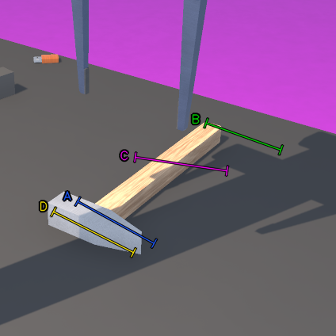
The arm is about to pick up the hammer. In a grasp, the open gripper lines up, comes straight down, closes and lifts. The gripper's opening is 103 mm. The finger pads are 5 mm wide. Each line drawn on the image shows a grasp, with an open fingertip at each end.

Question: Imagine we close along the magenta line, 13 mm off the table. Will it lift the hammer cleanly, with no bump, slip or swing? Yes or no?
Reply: No
